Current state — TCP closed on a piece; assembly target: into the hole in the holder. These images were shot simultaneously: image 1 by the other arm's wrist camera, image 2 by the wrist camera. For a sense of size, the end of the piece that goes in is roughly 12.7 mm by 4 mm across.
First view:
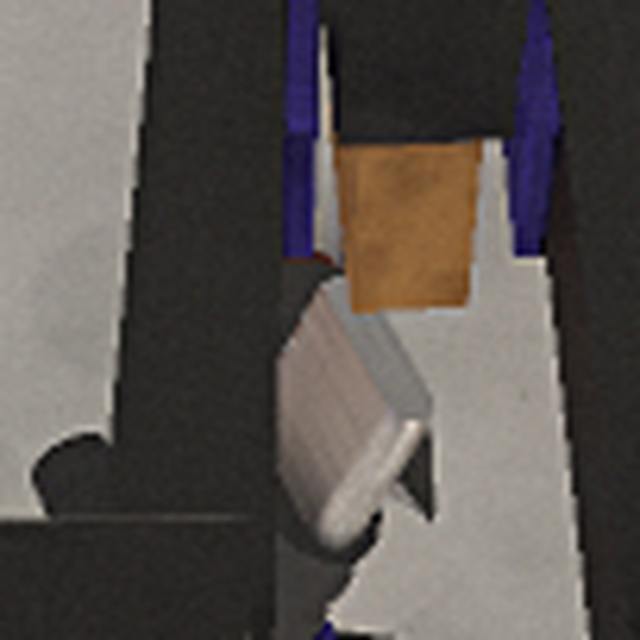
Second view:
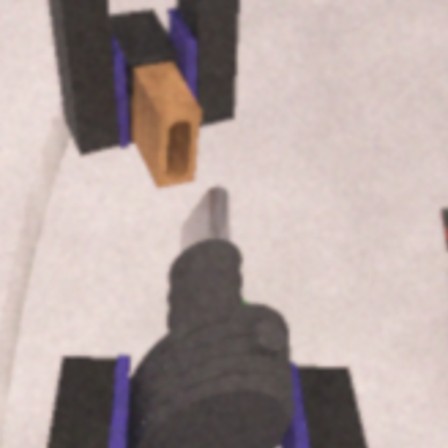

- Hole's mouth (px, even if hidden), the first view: (395, 215)
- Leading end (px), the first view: (379, 345)
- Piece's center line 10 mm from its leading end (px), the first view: (319, 443)
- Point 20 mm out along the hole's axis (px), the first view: (380, 436)
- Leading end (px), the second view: (205, 211)
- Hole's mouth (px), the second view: (178, 150)
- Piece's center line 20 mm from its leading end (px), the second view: (204, 306)
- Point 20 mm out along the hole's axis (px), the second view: (222, 230)
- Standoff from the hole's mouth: 13.4 mm
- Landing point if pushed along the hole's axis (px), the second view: (176, 159)
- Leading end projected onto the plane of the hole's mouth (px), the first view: (388, 195)

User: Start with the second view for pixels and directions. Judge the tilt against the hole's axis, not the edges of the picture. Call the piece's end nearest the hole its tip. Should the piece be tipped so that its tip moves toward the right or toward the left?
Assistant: Its tip should move toward the left.

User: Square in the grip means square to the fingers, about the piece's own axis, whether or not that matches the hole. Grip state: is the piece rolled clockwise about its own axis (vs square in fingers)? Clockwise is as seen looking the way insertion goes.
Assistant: Yes

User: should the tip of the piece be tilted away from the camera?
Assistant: no

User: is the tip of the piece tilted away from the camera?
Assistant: yes

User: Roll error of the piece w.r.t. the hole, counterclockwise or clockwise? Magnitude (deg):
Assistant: Clockwise, 23°

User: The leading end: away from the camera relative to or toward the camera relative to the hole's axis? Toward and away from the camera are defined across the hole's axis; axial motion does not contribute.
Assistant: Away

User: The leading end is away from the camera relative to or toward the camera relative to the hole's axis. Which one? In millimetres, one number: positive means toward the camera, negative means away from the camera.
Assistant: -1.5
